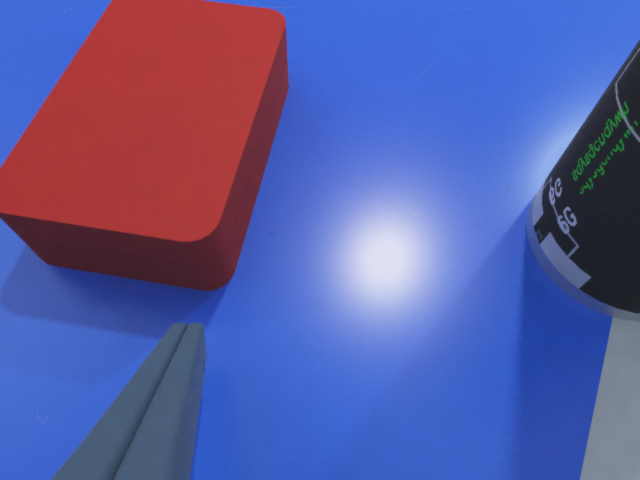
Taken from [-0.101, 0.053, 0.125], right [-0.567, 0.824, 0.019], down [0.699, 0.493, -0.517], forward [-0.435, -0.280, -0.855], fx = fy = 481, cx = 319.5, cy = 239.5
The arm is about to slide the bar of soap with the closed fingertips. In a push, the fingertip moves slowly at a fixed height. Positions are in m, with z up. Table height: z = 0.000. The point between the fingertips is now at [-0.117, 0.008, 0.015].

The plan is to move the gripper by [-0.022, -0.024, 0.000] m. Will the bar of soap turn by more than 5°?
No

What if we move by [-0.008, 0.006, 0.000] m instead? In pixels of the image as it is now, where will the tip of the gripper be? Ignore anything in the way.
[232, 325]

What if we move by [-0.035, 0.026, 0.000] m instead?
[362, 286]
